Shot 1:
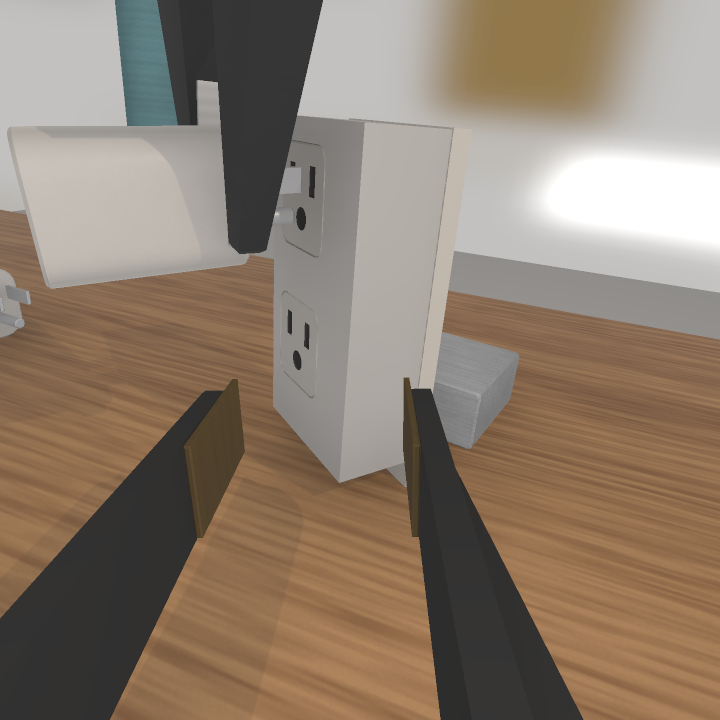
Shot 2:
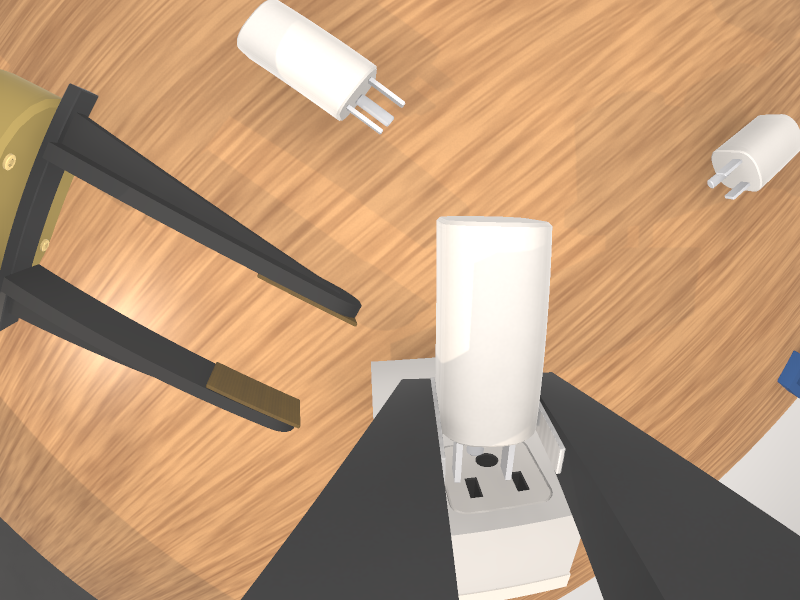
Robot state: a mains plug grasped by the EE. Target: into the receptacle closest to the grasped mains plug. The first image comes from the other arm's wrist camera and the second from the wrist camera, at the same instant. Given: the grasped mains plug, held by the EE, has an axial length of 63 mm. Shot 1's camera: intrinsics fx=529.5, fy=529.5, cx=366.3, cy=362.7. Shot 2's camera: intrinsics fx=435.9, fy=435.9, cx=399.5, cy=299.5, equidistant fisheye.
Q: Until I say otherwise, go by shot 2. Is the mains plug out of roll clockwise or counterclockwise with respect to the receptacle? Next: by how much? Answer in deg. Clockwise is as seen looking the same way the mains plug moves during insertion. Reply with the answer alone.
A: 5° clockwise
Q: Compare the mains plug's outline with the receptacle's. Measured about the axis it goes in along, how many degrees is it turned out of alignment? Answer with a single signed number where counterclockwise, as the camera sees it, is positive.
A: -5 degrees
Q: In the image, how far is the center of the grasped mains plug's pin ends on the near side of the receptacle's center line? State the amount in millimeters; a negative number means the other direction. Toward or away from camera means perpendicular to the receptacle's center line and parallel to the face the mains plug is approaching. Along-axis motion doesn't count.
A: 3.2
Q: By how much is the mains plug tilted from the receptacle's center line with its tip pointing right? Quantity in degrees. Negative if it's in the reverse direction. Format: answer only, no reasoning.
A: -1
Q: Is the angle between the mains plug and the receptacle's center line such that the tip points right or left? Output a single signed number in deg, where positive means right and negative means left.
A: -1
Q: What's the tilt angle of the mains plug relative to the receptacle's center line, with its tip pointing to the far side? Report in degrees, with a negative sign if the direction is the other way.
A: -4
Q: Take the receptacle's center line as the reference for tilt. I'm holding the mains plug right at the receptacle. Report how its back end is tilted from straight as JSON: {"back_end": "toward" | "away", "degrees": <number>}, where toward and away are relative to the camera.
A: {"back_end": "away", "degrees": 4}
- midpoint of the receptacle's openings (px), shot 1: [301, 198]
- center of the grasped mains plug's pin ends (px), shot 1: [291, 193]
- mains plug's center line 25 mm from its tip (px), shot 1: [199, 199]
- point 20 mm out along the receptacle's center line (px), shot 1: [233, 198]
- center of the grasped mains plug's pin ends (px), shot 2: [478, 464]
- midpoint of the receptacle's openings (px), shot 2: [492, 472]
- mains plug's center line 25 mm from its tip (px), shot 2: [484, 378]
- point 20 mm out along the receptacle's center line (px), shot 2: [497, 411]
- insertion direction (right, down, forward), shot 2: [0.03, 0.96, 0.29]
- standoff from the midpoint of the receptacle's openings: 5.2 mm
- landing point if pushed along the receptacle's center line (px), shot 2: [476, 479]
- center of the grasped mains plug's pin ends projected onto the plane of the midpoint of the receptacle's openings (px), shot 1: [309, 193]
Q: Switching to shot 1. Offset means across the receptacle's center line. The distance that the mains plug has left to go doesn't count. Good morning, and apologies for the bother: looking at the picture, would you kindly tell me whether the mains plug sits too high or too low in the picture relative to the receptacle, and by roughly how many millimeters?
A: Too high, by 1.2 mm
